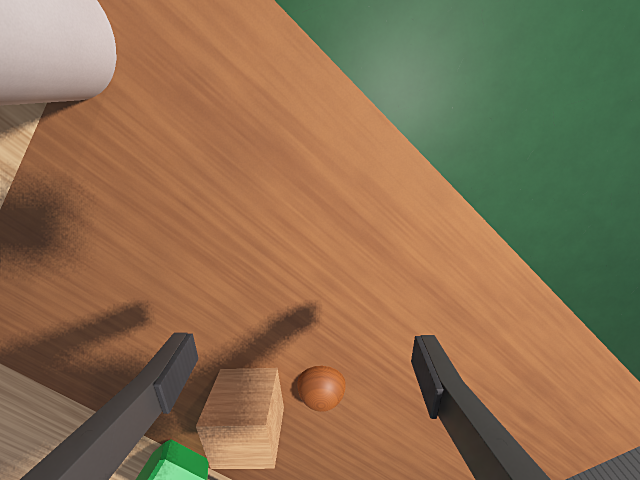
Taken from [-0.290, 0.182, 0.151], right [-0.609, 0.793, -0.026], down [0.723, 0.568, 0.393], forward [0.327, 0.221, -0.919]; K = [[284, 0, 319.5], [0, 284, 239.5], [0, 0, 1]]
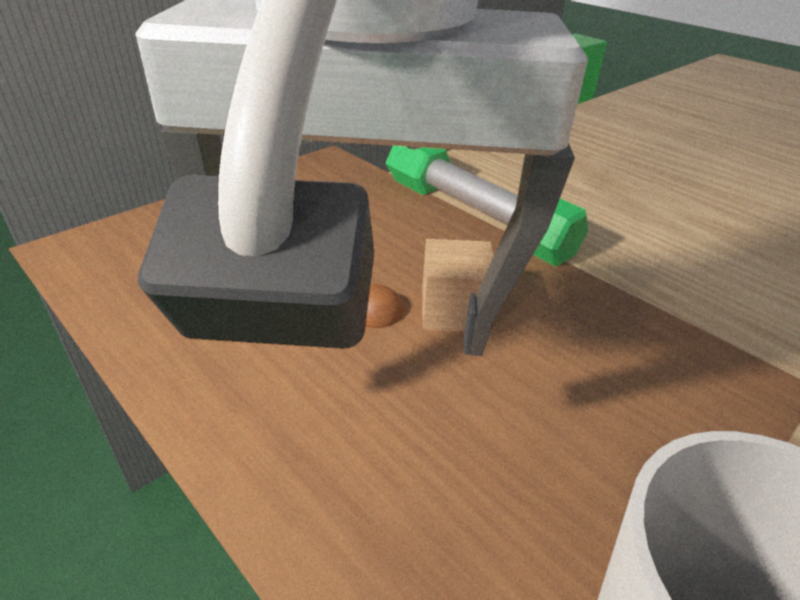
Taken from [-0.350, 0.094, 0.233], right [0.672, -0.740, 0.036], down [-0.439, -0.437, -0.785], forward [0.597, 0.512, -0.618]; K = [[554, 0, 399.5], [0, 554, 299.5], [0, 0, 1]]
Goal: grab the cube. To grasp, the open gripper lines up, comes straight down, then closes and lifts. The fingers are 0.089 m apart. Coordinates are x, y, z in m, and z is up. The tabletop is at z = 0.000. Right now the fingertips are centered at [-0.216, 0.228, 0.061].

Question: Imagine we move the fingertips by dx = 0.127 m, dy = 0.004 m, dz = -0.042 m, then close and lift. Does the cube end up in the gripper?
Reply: No.
